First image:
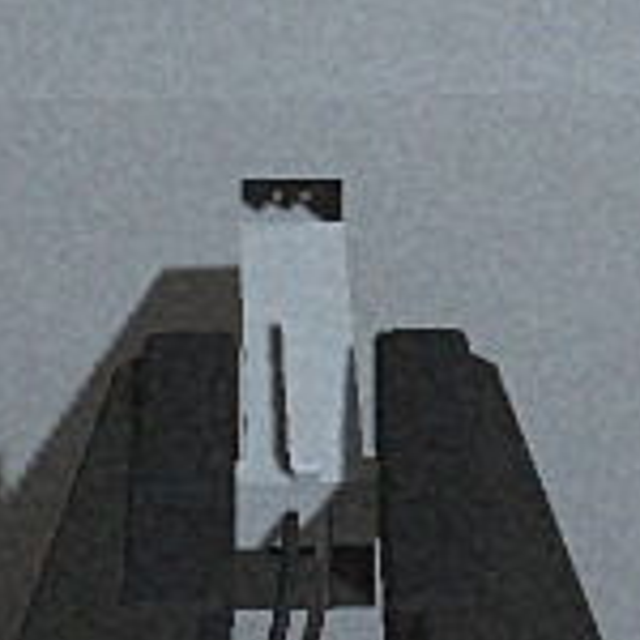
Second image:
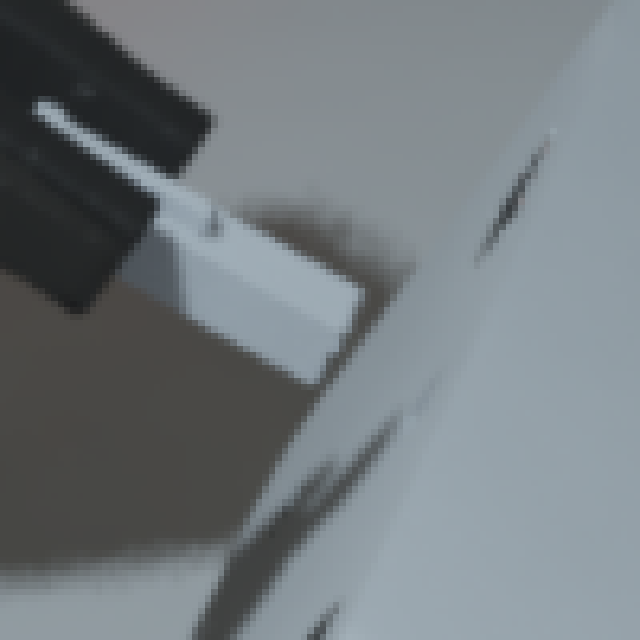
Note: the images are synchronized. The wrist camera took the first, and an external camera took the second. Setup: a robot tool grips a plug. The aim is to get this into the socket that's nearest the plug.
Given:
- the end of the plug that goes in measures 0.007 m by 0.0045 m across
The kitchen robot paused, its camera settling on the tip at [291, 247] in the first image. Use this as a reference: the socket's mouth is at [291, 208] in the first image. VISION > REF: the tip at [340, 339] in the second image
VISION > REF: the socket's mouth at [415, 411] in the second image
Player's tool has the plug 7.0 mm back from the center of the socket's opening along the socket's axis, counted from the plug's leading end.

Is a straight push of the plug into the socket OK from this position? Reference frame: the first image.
Not yet. Tilt the plug's tail end 4° nearer to the camera, pivoting on its tip. Move the plug 0.14 cm further from the camera. Then slide it straight in.
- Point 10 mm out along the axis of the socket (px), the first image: [293, 290]
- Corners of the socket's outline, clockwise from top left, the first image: [240, 180], [342, 178], [342, 235], [241, 237]
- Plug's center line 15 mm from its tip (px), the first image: [300, 396]
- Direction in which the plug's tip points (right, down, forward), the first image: [-0.04, -0.44, 0.90]
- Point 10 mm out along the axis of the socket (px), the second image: [292, 330]
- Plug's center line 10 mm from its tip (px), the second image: [210, 266]
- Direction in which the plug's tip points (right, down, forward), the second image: [0.85, 0.49, 0.18]
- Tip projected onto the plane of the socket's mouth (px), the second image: [426, 396]
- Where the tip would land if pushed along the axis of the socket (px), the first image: [290, 190]
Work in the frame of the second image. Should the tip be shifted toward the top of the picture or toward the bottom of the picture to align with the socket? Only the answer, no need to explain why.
Down
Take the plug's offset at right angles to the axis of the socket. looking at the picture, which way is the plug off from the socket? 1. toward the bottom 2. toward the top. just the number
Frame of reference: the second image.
2
